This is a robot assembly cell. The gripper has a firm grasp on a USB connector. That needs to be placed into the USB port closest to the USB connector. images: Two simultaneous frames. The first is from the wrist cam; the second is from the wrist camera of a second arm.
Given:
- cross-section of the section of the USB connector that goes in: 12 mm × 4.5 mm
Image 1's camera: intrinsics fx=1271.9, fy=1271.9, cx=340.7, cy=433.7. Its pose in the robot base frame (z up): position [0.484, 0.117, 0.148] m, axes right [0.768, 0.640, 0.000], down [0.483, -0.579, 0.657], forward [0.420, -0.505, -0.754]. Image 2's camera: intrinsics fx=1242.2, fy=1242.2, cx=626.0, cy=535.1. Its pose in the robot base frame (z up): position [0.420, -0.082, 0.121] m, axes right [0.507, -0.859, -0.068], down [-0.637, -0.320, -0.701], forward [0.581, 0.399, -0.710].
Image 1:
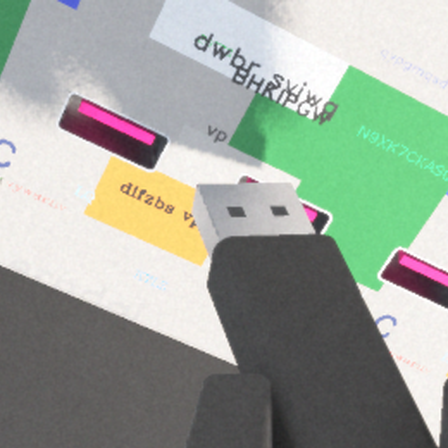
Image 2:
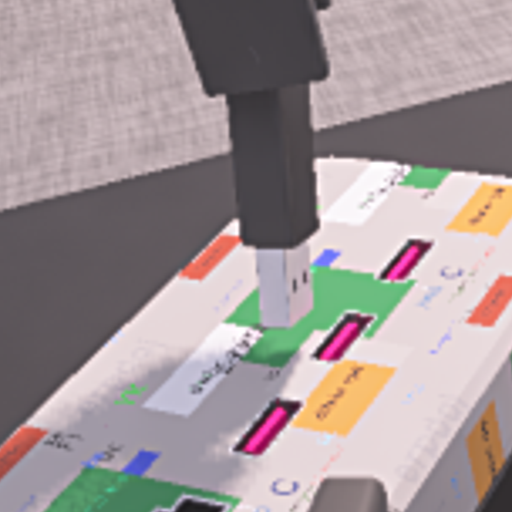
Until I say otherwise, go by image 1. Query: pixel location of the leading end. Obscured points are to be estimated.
(241, 197)
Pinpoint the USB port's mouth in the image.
(278, 210)
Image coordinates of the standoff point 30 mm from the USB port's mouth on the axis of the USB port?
(268, 353)
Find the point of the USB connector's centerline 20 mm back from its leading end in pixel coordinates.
(290, 308)
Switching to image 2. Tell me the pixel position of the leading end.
(288, 317)
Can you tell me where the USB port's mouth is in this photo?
(342, 337)
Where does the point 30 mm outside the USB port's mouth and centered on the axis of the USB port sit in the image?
(293, 165)
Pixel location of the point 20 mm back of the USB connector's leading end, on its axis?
(276, 183)
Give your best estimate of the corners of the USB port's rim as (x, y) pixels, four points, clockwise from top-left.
(347, 312), (375, 316), (337, 363), (308, 358)
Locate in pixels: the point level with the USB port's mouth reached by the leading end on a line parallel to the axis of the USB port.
(301, 358)
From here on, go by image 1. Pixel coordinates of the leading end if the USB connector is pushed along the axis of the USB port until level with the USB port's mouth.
(245, 165)
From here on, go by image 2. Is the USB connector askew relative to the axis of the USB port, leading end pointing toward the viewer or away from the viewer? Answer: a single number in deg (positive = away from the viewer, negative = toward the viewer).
-17
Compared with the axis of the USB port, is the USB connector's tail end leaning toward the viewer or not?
No
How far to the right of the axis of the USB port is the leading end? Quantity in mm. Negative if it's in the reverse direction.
-7.1
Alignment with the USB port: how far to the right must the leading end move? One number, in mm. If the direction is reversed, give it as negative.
7.1
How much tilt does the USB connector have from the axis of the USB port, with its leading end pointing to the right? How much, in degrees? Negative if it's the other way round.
-12
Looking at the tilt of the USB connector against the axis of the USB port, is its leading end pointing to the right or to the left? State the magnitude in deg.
12 deg left
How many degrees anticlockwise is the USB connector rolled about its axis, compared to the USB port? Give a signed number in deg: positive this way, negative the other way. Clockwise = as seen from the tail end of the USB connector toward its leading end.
17
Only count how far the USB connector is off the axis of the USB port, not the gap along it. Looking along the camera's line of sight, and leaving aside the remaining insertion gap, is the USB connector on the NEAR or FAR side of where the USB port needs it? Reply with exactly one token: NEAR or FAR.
NEAR
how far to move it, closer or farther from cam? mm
farther, 2.7 mm
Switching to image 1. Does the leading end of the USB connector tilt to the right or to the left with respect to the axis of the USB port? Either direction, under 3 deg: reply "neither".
Left
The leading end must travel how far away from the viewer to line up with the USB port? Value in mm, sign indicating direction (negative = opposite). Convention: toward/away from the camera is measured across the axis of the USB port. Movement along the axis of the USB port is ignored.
6.0
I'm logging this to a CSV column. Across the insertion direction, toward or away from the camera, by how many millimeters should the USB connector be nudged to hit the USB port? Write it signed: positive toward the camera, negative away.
-6.0
